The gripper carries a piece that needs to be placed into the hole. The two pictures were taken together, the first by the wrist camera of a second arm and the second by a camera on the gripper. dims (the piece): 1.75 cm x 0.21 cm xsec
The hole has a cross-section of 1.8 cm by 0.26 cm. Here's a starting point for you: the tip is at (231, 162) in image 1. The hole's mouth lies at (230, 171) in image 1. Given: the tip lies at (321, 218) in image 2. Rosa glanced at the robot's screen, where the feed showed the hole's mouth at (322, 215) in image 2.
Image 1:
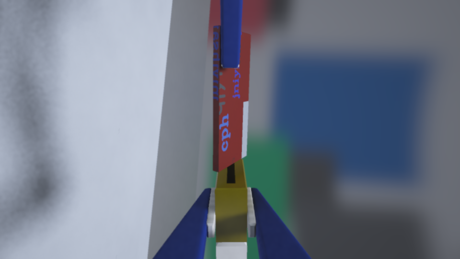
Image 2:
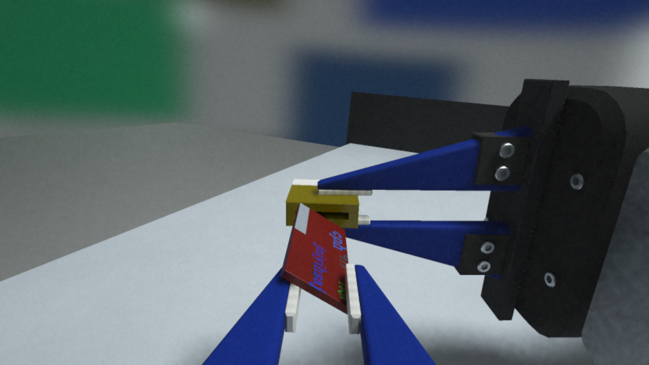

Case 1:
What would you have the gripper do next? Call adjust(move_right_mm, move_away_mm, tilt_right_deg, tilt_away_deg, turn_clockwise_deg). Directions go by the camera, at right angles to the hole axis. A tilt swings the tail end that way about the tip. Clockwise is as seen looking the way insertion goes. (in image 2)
adjust(0.2, 0.0, -1, 2, -32)
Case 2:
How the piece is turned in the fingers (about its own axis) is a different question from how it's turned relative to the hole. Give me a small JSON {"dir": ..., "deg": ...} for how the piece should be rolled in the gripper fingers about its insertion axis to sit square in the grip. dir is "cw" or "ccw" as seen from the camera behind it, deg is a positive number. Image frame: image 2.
{"dir": "ccw", "deg": 32}
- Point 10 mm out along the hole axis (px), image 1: (230, 142)
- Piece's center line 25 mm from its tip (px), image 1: (232, 85)
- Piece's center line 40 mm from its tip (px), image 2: (317, 291)
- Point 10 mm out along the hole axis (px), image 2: (320, 228)
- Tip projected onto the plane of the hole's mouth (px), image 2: (321, 215)
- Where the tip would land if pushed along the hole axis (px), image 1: (231, 171)
